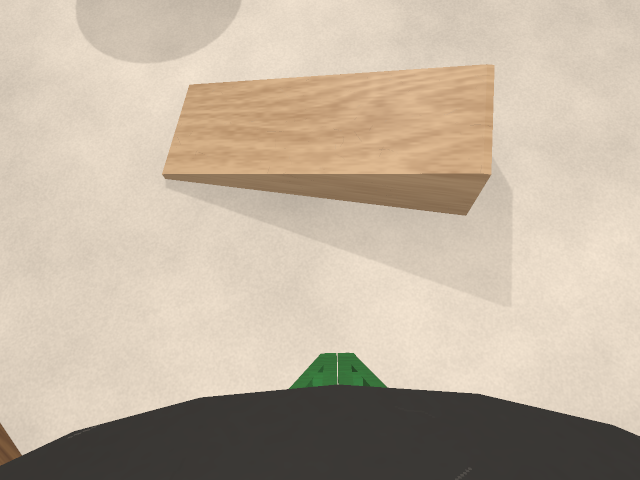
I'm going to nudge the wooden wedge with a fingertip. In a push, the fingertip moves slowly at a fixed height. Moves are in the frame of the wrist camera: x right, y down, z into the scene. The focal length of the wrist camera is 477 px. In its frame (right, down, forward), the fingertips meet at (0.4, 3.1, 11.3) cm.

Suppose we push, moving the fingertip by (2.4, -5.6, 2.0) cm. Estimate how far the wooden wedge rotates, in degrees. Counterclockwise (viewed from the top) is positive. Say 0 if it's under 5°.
17
